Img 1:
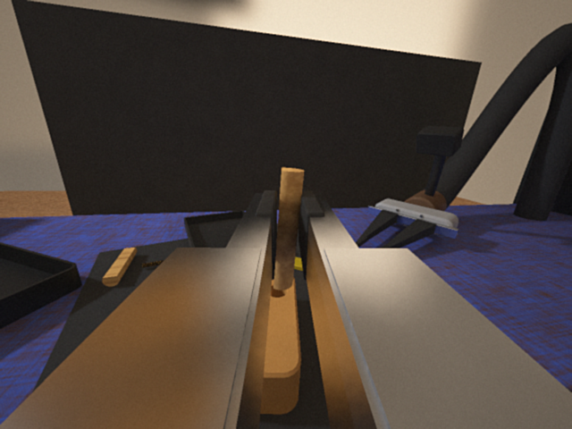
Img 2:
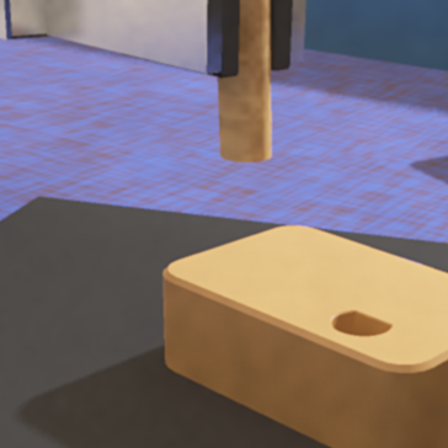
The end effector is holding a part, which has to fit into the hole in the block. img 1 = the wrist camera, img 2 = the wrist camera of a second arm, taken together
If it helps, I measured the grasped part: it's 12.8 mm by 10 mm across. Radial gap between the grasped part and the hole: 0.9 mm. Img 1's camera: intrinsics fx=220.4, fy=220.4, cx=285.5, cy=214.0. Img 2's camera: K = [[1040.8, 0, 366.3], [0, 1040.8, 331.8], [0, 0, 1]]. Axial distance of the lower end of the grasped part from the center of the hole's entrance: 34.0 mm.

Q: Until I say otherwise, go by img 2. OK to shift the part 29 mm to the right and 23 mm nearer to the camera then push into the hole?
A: Yes. It's already straight, so go ahead.
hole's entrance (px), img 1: (277, 290)
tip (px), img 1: (280, 282)
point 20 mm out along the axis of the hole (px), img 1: (277, 266)
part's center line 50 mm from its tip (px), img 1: (288, 189)
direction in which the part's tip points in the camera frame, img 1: [-0.08, 0.95, 0.31]
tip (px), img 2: (246, 154)
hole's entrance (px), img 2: (361, 322)
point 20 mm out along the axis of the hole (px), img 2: (365, 245)
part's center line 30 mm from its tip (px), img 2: (243, 30)
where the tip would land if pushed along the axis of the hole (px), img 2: (245, 282)
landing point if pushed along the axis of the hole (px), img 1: (279, 332)

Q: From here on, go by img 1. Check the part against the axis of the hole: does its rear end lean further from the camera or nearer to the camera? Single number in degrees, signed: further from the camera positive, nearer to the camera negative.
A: 0

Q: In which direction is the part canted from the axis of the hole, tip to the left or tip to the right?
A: left

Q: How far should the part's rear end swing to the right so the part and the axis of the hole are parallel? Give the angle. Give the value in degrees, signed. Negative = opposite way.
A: -2

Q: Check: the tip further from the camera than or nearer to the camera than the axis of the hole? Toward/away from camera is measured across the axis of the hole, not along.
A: nearer

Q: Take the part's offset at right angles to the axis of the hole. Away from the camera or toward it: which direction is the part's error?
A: Toward the camera.
